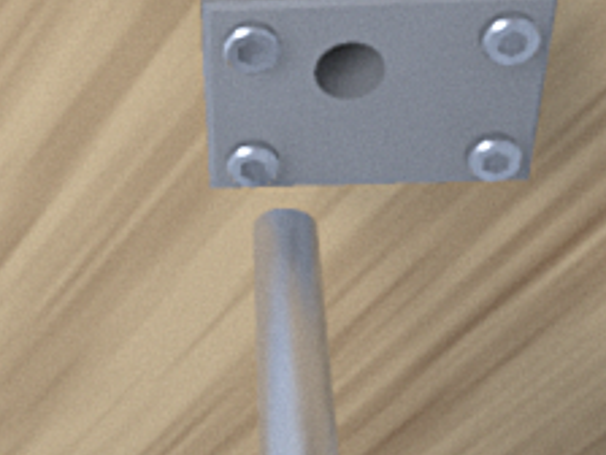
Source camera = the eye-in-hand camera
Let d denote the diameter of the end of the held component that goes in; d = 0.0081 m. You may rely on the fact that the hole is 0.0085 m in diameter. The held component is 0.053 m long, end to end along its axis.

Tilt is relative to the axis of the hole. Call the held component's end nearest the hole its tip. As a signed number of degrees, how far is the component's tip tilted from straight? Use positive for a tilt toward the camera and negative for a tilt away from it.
+6°
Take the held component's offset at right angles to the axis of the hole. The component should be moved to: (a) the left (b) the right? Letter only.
b
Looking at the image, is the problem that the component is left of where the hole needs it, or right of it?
It's left of it.
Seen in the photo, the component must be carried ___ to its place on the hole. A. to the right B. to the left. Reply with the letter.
A
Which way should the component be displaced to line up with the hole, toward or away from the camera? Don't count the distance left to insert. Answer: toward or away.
toward
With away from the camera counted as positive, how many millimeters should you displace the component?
-18.7 mm
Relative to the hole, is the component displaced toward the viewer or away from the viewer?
Away from the viewer
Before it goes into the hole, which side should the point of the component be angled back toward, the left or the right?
It should be angled back toward the left.
